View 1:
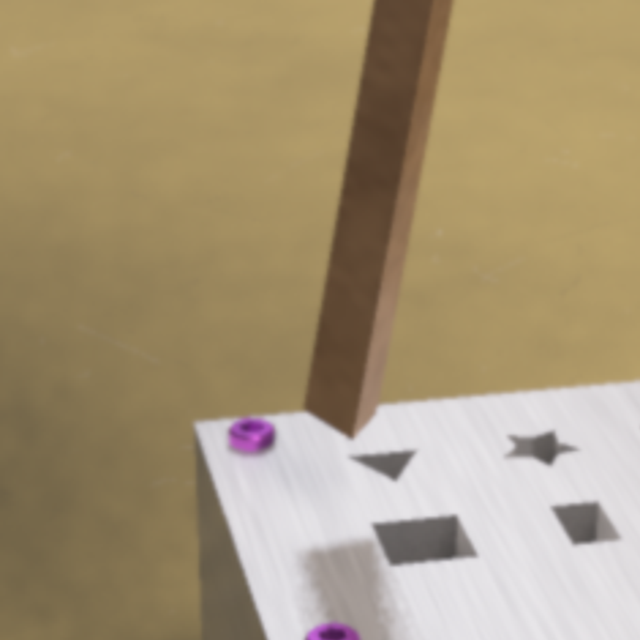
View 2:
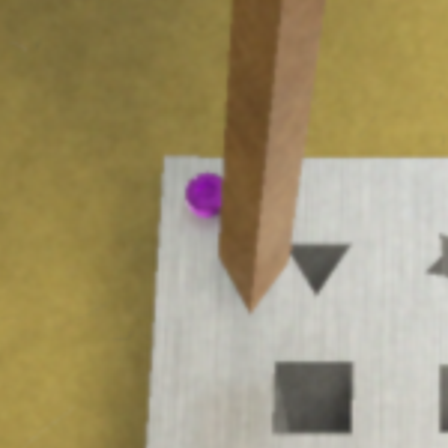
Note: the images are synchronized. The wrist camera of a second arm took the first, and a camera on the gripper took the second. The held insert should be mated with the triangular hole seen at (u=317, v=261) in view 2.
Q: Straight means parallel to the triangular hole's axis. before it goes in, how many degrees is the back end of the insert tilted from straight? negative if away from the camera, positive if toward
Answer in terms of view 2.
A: +1.7°

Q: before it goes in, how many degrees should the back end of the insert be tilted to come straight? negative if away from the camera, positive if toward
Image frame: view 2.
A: -1.7°

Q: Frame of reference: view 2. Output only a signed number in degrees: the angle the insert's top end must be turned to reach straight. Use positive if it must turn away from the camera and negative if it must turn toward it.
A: 1.7

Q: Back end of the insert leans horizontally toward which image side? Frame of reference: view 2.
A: Right

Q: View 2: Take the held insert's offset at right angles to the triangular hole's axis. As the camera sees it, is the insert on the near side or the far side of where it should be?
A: the near side

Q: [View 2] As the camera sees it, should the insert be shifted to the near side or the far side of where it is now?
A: the far side

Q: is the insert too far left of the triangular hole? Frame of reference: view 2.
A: yes

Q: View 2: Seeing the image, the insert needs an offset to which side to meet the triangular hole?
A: The right

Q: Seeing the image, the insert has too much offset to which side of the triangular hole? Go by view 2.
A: The left
